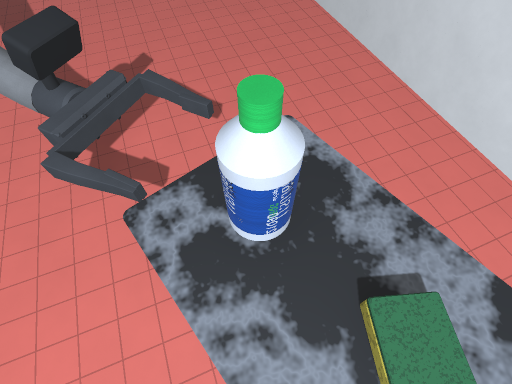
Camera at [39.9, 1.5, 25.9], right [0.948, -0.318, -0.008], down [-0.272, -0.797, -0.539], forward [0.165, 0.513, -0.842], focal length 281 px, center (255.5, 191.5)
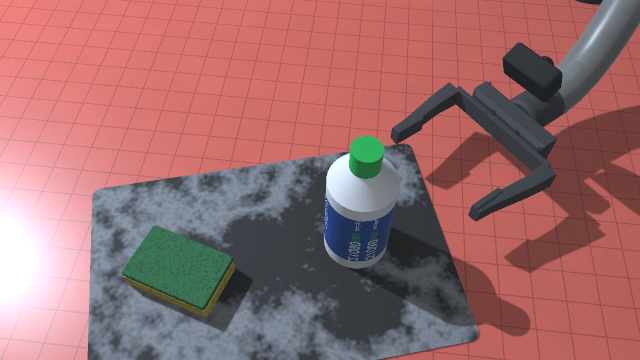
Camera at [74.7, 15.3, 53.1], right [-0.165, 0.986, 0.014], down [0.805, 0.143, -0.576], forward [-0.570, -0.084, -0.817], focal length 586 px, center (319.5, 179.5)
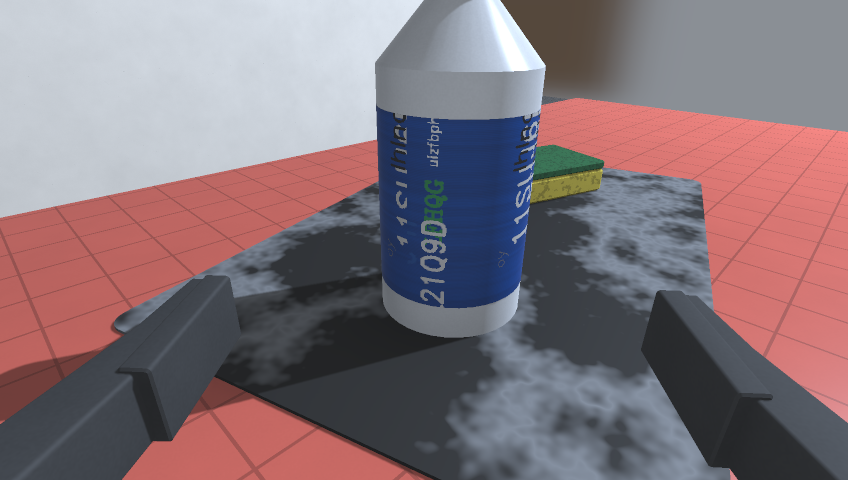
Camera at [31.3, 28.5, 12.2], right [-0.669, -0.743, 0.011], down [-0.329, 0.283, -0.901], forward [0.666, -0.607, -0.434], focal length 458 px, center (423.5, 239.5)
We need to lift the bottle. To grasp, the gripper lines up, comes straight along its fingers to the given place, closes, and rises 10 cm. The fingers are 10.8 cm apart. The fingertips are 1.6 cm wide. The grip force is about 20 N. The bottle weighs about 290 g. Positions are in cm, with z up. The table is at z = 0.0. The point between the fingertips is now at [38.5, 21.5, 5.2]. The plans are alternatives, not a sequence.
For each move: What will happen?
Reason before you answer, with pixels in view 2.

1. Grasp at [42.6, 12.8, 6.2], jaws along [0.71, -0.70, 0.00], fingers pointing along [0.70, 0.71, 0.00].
Open fingertips: [296, 215] and [385, 162]
Their height above the table: 6.2 cm
Way in: clear.
The fingers overlap it by 0.5 cm from their tips.
They meet a corner or a slope.
That's too steep for friction to hold.
Answer: It slips out as the fingers close.

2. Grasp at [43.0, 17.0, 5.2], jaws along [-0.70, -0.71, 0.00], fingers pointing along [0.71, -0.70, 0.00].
Open fingertips: [349, 167] and [420, 243]
Their height above the table: 5.2 cm
Way in: clear.
The fingers overlap it by 0.7 cm from their tips.
They only catch its edge, so the first finger pushes it aside.
Answer: A finger catches its edge, and pushes it aside.
